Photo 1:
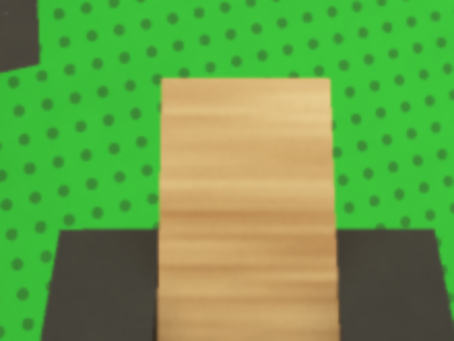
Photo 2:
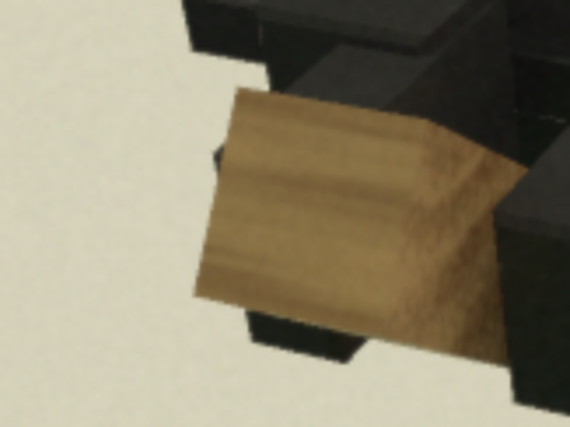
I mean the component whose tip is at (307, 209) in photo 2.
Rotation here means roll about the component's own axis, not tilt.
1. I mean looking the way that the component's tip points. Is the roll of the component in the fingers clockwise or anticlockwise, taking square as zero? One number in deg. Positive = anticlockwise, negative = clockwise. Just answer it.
-0.6
